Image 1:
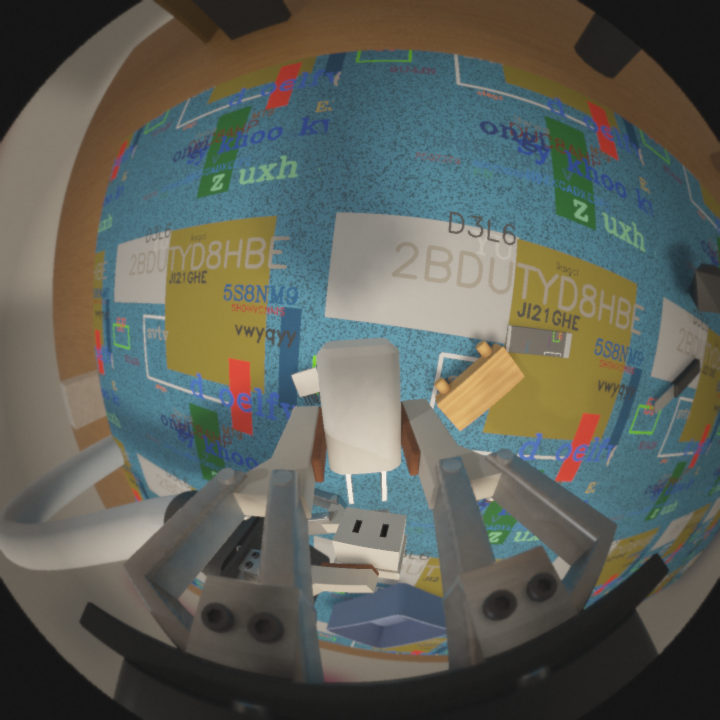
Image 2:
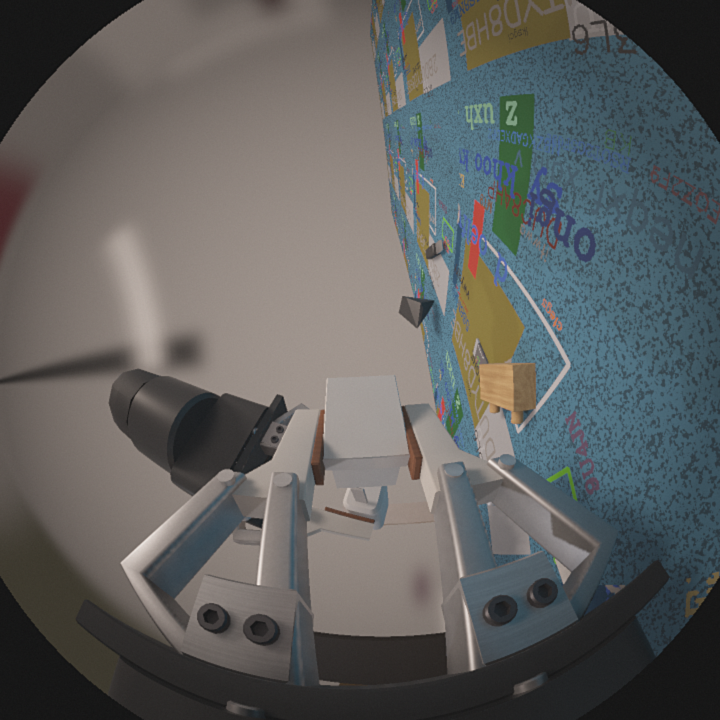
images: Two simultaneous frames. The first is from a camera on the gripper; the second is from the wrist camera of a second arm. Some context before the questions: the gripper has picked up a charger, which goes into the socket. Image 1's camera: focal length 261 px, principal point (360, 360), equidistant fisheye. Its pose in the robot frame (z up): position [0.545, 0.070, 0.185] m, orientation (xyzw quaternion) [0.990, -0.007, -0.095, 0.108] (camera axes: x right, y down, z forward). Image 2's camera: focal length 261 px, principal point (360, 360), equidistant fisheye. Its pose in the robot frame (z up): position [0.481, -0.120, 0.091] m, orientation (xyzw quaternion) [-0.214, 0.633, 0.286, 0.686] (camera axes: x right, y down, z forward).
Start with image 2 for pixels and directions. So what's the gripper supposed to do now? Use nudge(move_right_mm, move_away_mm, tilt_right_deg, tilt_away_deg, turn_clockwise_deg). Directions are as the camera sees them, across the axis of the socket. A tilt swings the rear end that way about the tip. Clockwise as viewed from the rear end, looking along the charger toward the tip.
nudge(1.9, 0.2, -6, 2, 18)
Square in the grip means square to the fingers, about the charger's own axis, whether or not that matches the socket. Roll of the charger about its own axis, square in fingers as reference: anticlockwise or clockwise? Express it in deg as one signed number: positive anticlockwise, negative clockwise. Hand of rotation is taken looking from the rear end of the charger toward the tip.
0
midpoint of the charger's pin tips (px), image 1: (367, 497)
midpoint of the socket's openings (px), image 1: (370, 528)
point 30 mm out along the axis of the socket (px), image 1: (368, 485)
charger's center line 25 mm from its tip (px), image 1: (363, 445)
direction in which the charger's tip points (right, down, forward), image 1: [0.07, 0.98, 0.21]
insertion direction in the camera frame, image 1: [0.05, 0.95, 0.31]
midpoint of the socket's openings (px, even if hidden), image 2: (364, 453)
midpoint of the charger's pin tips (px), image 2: (360, 477)
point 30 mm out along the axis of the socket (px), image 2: (364, 480)
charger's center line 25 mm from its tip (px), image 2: (365, 494)
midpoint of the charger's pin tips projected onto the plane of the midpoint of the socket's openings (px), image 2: (359, 453)
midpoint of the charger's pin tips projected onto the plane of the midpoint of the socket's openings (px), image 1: (369, 531)
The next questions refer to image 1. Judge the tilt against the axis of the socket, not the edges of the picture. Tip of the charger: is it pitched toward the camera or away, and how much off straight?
Toward, 6°
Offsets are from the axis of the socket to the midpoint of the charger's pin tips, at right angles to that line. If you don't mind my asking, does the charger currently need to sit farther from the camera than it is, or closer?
farther
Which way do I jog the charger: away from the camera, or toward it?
away
